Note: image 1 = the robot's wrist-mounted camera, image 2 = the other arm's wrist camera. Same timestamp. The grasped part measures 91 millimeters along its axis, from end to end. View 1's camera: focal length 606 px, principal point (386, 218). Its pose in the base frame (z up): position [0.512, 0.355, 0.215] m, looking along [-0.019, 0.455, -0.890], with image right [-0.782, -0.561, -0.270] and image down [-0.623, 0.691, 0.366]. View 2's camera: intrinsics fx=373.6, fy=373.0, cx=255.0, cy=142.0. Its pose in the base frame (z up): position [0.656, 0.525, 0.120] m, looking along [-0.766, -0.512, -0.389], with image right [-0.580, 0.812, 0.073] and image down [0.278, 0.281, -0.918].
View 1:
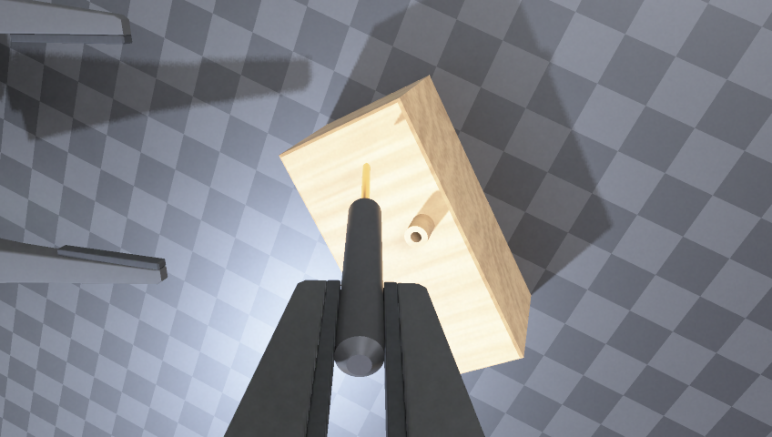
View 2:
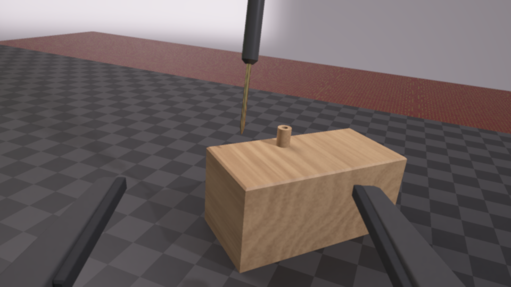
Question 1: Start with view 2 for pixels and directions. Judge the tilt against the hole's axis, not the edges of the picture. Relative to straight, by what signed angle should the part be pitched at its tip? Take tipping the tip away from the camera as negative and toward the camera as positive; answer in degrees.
-17°

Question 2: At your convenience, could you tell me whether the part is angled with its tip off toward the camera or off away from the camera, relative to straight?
Toward

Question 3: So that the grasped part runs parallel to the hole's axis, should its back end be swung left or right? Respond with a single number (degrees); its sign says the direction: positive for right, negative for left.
-2

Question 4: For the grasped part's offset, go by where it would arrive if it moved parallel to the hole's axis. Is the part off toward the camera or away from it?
toward

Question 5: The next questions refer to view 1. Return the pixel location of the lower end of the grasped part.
(366, 163)

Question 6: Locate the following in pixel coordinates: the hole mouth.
(415, 237)

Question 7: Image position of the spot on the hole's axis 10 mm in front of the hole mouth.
(408, 251)

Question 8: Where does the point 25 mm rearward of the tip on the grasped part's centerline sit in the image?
(365, 196)

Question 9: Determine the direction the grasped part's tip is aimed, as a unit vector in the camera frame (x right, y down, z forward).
[-0.02, -0.42, 0.91]

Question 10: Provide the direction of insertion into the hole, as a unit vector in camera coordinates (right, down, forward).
[0.27, -0.37, 0.89]

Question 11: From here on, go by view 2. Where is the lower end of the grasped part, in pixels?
(241, 134)

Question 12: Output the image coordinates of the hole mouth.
(284, 127)

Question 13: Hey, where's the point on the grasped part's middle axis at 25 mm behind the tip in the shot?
(247, 81)

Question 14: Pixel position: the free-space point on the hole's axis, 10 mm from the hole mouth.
(286, 109)

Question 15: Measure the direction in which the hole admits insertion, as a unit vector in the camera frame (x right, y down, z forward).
[-0.07, 0.92, 0.39]

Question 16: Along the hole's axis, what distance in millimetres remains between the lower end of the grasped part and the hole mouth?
1 mm

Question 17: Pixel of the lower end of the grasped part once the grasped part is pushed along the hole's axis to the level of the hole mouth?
(241, 135)

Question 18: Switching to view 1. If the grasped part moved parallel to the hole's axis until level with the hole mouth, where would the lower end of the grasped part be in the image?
(367, 162)

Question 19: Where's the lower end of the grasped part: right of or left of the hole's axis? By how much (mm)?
15 mm left

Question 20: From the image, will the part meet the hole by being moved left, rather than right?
No
